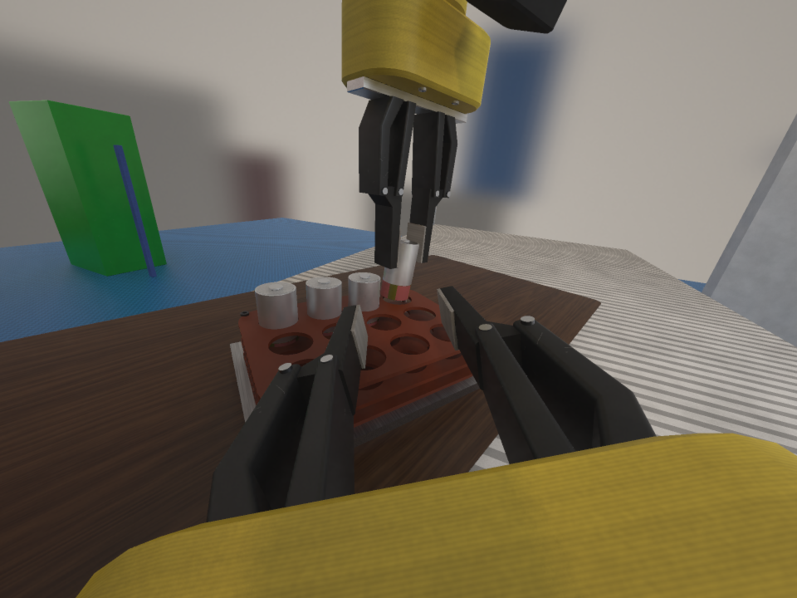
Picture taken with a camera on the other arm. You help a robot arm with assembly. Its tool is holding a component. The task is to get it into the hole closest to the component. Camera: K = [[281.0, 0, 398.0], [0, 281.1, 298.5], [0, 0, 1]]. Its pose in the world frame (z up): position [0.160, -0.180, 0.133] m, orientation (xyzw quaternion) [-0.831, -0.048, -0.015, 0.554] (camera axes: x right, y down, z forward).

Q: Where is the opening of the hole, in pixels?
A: (397, 298)

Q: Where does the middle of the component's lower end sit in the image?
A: (394, 295)

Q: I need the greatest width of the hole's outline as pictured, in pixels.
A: 29 px

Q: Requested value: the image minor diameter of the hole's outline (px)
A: 11 px

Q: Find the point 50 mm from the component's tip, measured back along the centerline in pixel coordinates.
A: (404, 241)

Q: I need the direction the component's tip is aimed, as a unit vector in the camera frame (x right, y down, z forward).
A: [-0.18, 0.93, 0.33]

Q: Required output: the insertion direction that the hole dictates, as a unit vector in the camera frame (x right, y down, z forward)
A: [-0.08, 0.92, 0.39]

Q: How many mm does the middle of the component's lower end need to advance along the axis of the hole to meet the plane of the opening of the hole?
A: 1.5 mm

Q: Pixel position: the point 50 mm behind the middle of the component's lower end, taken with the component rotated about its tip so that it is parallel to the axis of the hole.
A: (398, 240)

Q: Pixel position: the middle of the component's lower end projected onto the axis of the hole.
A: (397, 297)

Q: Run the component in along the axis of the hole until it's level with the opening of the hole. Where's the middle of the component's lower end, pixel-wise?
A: (394, 297)

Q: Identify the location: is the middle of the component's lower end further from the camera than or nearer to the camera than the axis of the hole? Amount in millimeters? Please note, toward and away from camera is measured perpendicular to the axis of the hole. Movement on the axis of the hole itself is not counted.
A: Unclear from this view: probably between 0.0 mm and 10.0 mm further. A closer look or another angle would help.

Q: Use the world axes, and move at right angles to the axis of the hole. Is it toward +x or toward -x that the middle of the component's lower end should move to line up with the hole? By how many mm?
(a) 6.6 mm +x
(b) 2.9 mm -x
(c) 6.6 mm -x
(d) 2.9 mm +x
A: d

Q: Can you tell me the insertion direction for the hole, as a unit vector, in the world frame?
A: [0.00, 0.00, -1.00]

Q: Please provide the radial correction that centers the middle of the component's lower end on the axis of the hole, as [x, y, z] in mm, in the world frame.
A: [2.9, -2.8, 0.0]

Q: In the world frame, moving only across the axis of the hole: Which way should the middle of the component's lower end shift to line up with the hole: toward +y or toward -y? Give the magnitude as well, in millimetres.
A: Unclear from this view: somewhere between 5.0 mm -y and 5.0 mm +y. A closer look or another angle would help.

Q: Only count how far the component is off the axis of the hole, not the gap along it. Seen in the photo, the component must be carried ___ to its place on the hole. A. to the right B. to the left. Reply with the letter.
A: A

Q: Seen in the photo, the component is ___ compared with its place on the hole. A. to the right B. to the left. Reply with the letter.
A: B

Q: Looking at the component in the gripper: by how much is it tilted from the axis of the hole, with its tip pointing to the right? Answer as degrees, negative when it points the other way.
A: -6

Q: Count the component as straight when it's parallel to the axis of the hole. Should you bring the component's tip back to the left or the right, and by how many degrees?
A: The right, 6°

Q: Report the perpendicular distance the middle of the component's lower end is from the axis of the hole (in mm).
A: 4.0 mm
